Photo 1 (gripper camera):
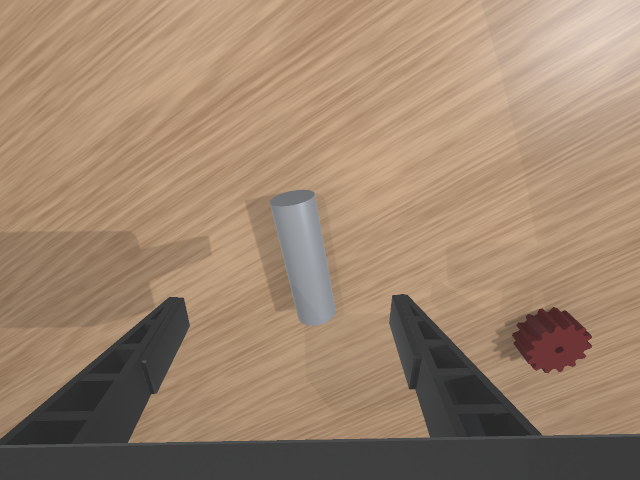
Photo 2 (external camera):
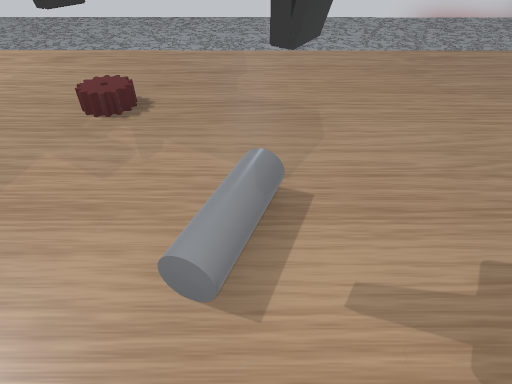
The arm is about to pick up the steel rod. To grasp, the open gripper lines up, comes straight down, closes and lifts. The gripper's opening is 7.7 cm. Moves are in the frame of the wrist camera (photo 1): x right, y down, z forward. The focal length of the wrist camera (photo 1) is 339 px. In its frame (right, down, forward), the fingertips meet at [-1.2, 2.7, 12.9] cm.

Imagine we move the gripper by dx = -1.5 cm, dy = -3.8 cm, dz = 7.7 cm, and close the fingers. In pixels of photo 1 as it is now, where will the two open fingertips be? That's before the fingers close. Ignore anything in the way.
[212, 221] and [340, 220]

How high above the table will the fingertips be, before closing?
2.6 cm

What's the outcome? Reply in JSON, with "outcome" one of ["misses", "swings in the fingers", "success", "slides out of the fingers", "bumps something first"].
{"outcome": "slides out of the fingers"}

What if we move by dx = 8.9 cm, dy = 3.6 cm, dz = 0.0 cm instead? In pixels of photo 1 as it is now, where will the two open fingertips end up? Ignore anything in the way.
[423, 407] and [623, 403]

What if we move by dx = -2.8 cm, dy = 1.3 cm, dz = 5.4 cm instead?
[175, 313] and [318, 312]

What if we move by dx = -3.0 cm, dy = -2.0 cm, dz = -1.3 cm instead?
[86, 261] and [312, 259]

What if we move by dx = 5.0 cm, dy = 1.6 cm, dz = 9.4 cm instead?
[320, 305] and [437, 304]

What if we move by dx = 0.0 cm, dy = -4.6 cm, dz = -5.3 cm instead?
[95, 155] and [438, 153]

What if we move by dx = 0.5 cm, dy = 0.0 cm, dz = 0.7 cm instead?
[205, 307] and [398, 305]

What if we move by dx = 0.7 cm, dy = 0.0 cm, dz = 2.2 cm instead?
[223, 300] and [396, 298]

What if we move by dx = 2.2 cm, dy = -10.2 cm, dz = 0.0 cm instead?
[246, 42] and [448, 42]
